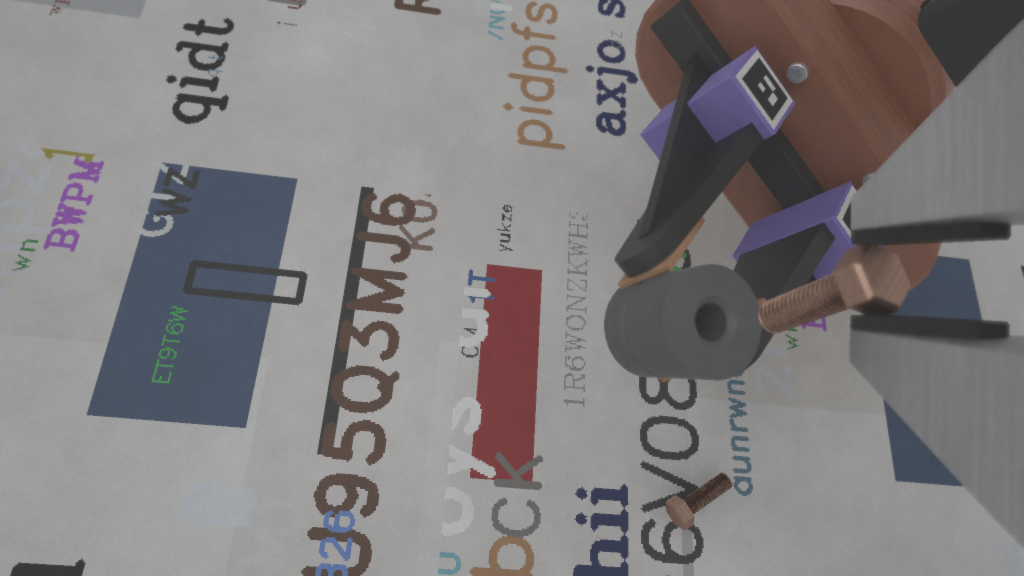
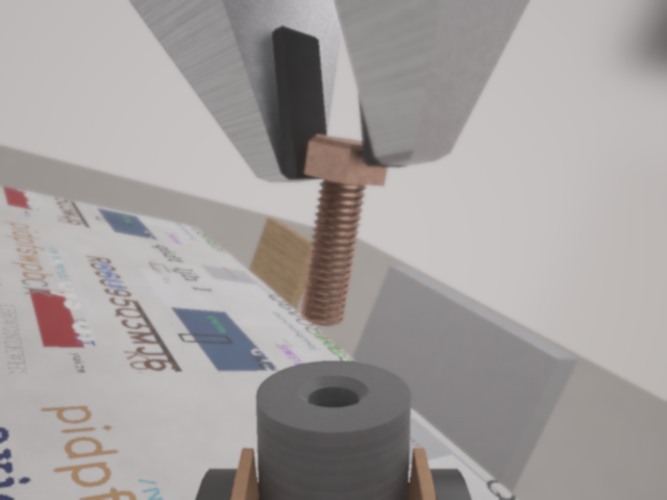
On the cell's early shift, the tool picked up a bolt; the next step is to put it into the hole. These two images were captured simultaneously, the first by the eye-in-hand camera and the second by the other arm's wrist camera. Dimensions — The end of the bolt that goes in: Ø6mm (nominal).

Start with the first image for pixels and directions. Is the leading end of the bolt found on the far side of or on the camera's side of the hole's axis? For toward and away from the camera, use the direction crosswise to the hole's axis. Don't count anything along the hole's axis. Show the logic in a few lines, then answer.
The first image: tip at (770, 317), hole at (715, 321)
The second image: tip at (321, 316), hole at (333, 390)
Let g be the gap along the axis, d the offset away from the first image's camera, and s the offset downward in the first image
s ≈ 0.0 mm
In the first image it looks 9.1 mm out along the axis: 0.63 g + 0.78 d = 9.1
In the second image it looks 9.4 mm out along the axis: 0.9 g - 0.34 d + 0.27 s = 9.4
Solving: g = 11.4 mm, d = 2.5 mm
Final answer: Far side
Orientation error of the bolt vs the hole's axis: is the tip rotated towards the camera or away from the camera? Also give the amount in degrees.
Towards, 1°
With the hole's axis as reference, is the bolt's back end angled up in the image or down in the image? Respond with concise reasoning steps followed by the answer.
Tip at (770, 317)
20 mm back along its center line: (867, 281)
If it were straight, that would be at (872, 309)
The difference has a component of 28.7 px up in the image
At about 6.91 px/mm, that's 28.7 / 6.91 = 4.2 mm
Its back end leans asin(4.2 / 20) = 12° that way, so its tip points down in the image
Final answer: Up
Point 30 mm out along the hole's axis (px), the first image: (851, 311)
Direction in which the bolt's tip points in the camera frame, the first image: [-0.36, 0.30, 0.88]
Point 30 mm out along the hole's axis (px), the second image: (333, 175)
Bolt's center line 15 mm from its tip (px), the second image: (339, 207)
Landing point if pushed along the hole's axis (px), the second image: (321, 396)
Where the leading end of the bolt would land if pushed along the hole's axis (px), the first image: (726, 321)
